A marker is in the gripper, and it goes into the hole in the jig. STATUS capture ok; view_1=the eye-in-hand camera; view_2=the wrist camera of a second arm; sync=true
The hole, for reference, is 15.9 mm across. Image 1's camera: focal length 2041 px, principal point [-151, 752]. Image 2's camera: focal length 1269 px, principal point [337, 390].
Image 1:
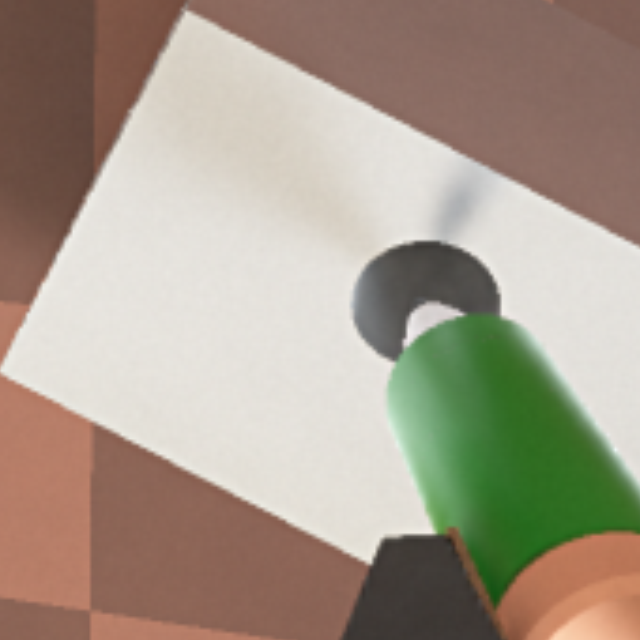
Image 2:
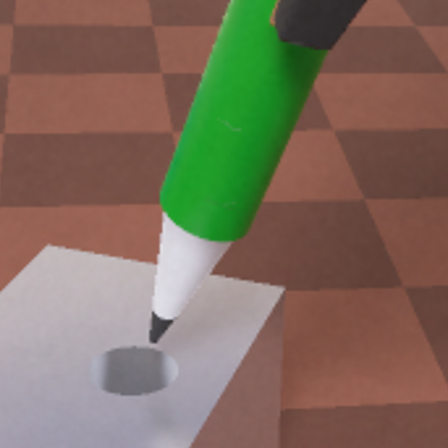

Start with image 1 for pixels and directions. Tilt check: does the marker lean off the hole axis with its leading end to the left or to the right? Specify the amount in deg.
12° left
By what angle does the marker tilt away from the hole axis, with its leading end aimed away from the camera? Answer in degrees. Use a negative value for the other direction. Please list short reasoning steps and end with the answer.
Leading end at [419, 304]
50 mm back along its center line: [509, 466]
If it were straight, that would be at [345, 597]
The difference has a component of 138.1 px nearer to the camera
At about 9.33 px/mm, that's 138.1 / 9.33 = 14.8 mm
Its rear end leans asin(14.8 / 50) = 17° that way, so its leading end points further from the camera
=> 17
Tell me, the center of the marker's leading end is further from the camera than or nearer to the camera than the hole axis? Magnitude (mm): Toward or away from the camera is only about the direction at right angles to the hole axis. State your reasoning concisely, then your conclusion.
Image 1: leading end at [419, 304], hole at [425, 306]
Image 2: leading end at [153, 340], hole at [132, 370]
Let g be the gap along the axis, d the offset away from image 1's camera, and s the offset to the right in image 1
s ≈ -0.6 mm
In image 1 it looks -0.1 mm out along the axis: 0.52 g + 0.85 d = -0.1
In image 2 it looks 5.1 mm out along the axis: 0.84 g + 0.04 d - 0.54 s = 5.1
Solving: g = 5.9 mm, d = -3.7 mm
=> 3.7 mm nearer
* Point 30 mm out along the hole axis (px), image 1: [385, 464]
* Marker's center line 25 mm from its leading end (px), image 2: [195, 235]
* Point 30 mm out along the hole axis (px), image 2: [127, 216]
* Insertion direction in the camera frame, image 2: [-0.06, 0.83, 0.56]
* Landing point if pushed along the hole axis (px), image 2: [153, 368]
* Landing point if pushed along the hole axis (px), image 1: [426, 276]
